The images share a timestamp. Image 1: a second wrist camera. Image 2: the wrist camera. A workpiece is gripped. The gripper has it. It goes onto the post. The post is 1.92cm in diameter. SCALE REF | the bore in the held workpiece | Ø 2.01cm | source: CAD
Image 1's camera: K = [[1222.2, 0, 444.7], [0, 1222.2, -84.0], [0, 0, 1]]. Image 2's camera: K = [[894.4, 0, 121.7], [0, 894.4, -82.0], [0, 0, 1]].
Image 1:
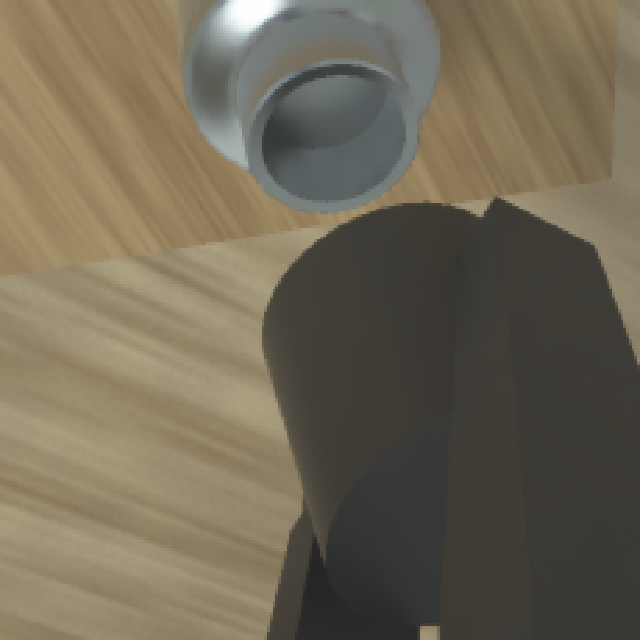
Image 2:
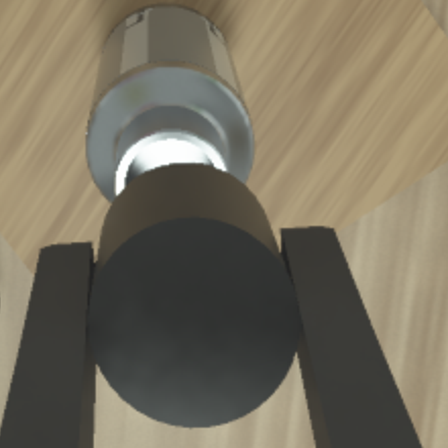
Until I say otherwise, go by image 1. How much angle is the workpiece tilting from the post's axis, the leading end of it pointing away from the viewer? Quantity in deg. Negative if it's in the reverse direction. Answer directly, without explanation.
-5
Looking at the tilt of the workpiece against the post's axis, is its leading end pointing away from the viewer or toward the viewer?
toward
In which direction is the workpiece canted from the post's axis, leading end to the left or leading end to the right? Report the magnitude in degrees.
left, 5°
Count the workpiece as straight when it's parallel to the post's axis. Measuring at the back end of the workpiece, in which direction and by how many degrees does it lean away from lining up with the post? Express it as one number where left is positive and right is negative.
-5°
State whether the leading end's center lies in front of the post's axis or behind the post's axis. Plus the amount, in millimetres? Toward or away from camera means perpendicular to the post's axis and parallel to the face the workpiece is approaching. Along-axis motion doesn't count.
behind, 2.8 mm
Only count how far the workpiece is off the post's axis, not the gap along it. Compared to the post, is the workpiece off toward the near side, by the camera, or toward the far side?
Toward the far side, 2.8 mm.
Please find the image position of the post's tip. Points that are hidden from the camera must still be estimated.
[334, 140]
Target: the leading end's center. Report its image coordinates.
[390, 308]
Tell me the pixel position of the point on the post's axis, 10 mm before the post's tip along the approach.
[349, 192]
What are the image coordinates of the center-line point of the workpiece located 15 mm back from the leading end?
[446, 437]
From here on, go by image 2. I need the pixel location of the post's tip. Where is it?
[171, 185]
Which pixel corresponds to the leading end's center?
[186, 247]
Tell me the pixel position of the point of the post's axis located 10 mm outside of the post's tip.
[173, 213]
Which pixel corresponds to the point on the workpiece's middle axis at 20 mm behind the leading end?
[192, 313]
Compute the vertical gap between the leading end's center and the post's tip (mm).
24.9 mm
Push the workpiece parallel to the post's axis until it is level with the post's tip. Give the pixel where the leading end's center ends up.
[180, 171]
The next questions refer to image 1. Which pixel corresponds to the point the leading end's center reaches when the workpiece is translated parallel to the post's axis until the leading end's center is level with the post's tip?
[346, 159]
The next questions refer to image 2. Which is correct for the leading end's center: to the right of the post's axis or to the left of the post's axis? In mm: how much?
right, 1.6 mm
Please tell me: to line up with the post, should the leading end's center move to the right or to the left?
left
